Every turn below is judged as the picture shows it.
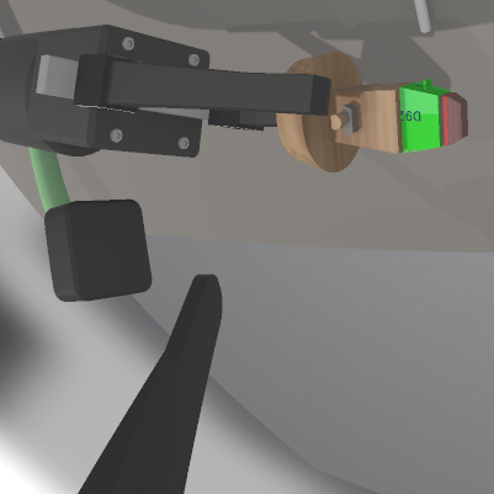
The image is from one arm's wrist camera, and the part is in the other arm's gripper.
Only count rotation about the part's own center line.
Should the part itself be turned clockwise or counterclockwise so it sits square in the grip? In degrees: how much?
18° clockwise
